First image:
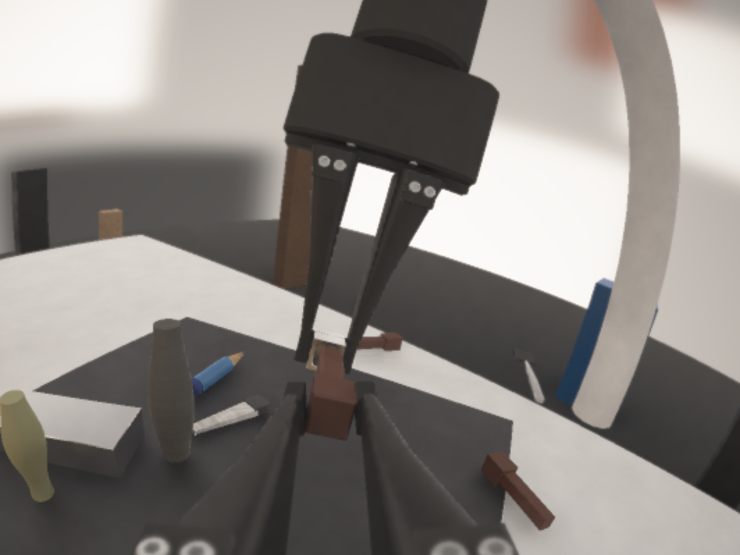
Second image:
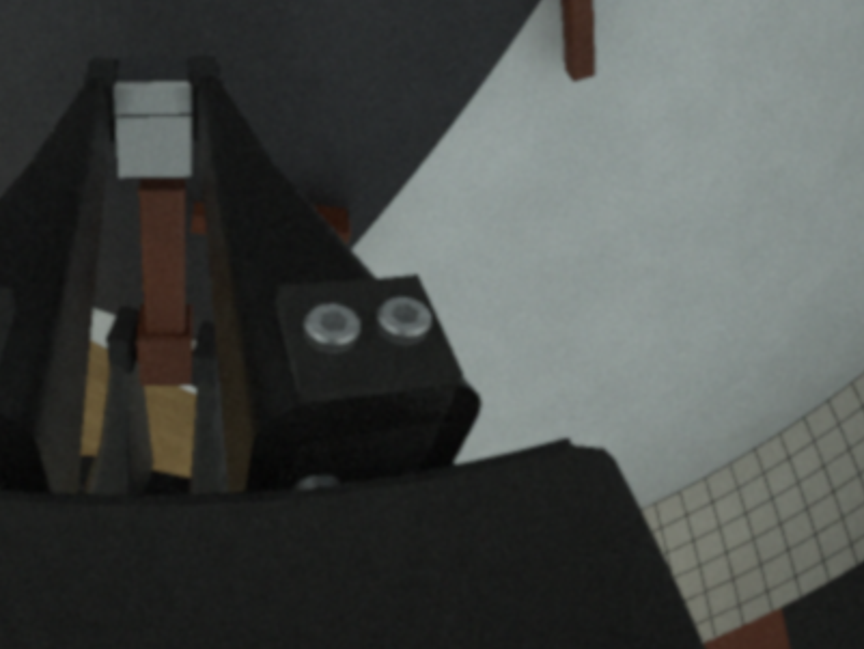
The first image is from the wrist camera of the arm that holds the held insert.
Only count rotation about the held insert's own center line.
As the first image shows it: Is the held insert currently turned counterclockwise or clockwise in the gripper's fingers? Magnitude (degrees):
14 degrees clockwise
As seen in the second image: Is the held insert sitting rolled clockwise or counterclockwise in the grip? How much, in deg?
14 degrees counterclockwise
